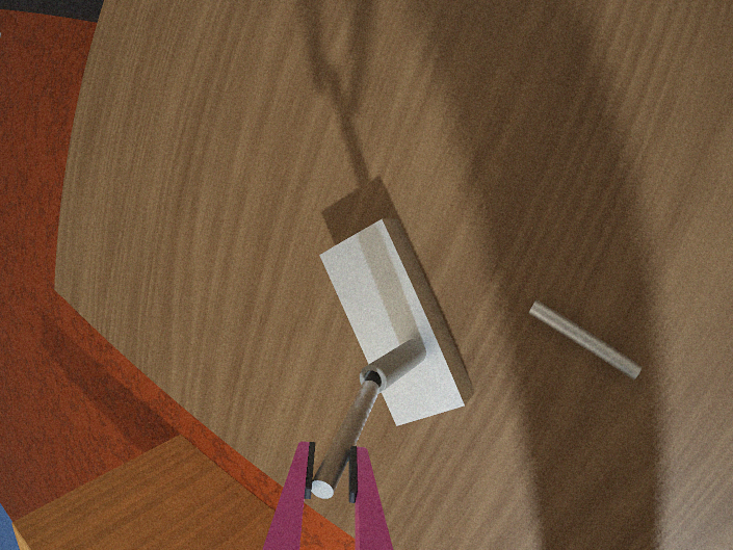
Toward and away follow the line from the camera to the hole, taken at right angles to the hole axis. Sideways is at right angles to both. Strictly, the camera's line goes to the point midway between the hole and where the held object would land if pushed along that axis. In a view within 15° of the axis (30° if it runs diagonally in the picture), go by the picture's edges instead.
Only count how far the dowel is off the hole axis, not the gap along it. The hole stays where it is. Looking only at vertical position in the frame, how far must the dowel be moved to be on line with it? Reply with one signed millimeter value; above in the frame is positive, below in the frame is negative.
+2.4 mm
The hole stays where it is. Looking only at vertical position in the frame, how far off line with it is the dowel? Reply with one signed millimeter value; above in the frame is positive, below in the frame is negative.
-2.4 mm
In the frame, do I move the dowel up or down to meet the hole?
up
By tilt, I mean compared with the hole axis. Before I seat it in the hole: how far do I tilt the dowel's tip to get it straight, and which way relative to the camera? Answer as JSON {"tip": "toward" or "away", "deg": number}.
{"tip": "toward", "deg": 3}
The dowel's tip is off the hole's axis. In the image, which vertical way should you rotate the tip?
Down
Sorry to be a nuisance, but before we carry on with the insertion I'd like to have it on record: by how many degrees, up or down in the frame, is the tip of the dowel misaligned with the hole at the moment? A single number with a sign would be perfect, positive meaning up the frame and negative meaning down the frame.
+16°
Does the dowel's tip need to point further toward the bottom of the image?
Yes
